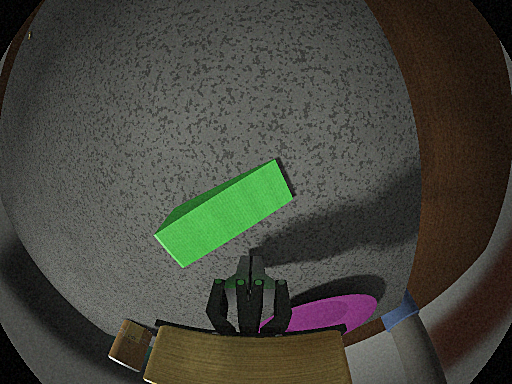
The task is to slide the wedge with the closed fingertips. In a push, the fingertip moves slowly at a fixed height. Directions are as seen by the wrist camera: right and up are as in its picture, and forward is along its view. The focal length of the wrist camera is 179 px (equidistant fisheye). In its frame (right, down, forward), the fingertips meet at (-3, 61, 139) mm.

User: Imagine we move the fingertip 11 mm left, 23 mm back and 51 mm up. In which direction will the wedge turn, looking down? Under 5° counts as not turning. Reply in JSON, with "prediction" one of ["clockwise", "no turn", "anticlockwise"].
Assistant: {"prediction": "anticlockwise"}

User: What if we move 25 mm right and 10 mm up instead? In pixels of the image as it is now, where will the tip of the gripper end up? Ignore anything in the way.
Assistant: (282, 254)

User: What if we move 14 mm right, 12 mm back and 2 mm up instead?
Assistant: (270, 268)
